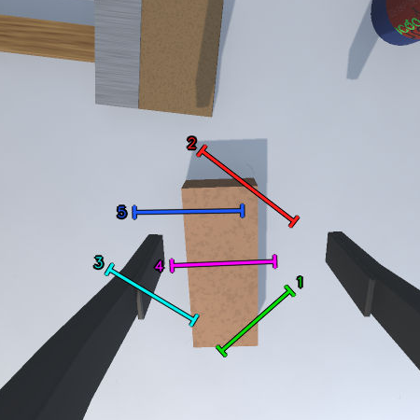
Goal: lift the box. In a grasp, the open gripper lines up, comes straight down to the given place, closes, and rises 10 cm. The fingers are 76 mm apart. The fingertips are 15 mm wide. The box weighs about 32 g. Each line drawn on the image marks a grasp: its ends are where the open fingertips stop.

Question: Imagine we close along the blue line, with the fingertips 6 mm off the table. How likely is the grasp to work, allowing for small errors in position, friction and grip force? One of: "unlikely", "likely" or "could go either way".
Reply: unlikely
